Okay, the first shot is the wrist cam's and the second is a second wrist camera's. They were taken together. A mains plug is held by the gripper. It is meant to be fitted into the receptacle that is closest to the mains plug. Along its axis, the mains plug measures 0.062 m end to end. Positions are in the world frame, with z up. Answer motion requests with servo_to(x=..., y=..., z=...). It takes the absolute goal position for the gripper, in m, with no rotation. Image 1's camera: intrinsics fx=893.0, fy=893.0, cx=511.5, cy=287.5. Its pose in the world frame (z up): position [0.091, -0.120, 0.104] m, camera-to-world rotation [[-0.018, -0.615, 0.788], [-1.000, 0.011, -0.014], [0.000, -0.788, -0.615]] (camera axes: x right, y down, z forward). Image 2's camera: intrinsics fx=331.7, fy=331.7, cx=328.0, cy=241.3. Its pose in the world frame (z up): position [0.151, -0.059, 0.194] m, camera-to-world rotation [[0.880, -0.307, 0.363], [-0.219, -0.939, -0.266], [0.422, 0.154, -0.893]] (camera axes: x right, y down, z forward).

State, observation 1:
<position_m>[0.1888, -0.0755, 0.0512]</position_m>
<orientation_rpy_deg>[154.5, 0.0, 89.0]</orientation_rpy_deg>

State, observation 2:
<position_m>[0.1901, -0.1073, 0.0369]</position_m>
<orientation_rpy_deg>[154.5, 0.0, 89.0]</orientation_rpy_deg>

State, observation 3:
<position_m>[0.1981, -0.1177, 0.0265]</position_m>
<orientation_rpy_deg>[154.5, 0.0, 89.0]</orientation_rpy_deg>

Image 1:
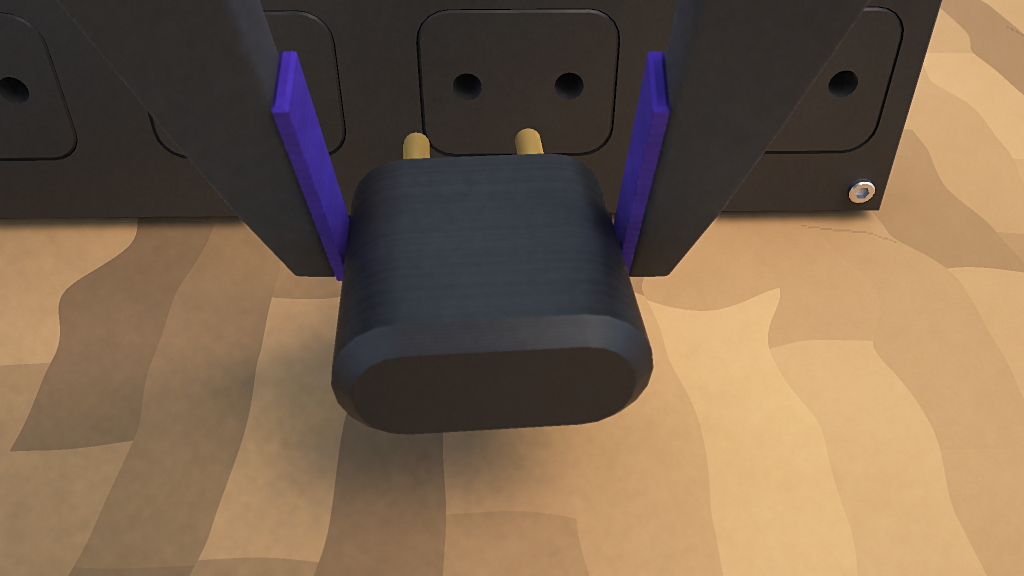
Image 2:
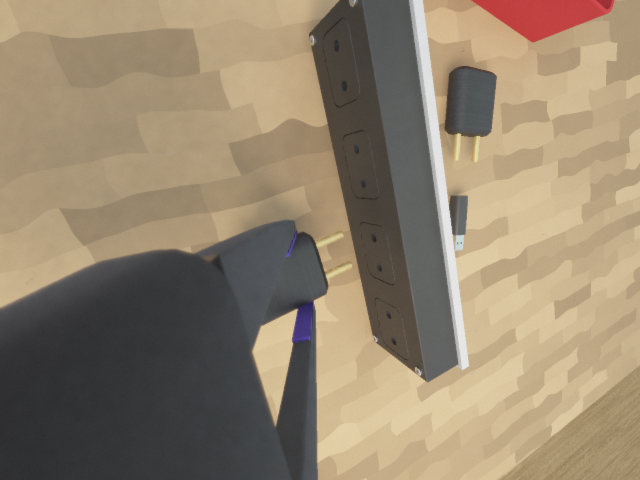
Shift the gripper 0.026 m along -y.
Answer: servo_to(x=0.1981, y=-0.1437, z=0.0265)
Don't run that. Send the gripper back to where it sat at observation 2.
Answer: servo_to(x=0.1901, y=-0.1073, z=0.0369)
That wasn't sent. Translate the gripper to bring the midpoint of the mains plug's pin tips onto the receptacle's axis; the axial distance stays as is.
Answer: servo_to(x=0.1981, y=-0.1260, z=0.0280)
